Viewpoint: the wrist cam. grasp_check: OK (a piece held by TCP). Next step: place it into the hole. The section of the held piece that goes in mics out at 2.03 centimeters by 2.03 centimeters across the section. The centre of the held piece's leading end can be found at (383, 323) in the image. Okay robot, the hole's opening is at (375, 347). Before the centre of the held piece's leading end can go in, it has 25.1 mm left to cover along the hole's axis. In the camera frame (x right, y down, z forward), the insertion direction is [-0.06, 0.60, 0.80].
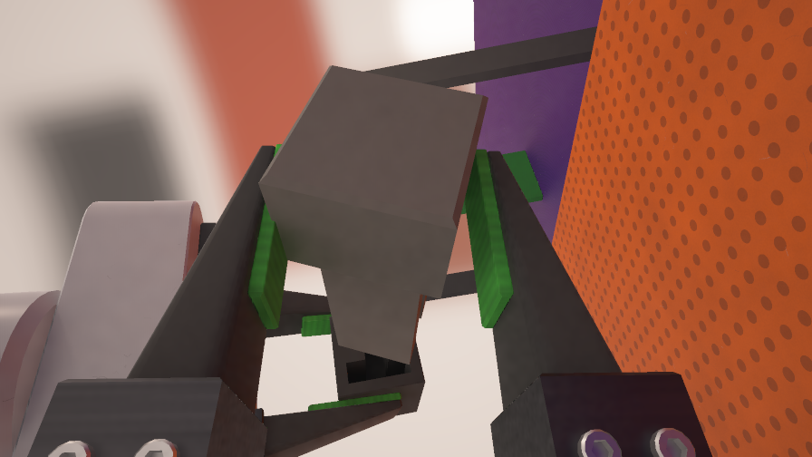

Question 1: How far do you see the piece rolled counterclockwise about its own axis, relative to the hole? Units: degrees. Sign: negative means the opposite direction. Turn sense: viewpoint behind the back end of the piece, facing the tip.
-26

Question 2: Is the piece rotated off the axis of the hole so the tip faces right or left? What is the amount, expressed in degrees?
1 degree right

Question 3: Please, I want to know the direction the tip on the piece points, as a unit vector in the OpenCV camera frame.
[-0.04, 0.57, 0.82]

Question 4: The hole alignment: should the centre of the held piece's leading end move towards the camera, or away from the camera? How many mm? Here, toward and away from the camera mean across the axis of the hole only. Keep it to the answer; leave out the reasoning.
2.6 mm away

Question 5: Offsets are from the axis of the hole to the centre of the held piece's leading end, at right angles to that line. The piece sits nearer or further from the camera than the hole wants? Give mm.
Nearer, 2.6 mm.

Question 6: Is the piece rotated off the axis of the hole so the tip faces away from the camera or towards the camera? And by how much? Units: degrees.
2 degrees away

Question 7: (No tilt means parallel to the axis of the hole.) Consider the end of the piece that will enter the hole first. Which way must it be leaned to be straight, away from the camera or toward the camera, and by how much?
Toward the camera, 2°

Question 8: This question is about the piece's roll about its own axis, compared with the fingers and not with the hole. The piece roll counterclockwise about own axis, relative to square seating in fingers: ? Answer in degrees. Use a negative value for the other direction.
-16

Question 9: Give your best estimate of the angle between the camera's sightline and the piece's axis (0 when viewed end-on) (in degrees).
23

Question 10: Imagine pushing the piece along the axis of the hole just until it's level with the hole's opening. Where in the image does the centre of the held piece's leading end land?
(382, 355)

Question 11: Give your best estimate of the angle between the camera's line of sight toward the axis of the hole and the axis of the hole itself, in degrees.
22
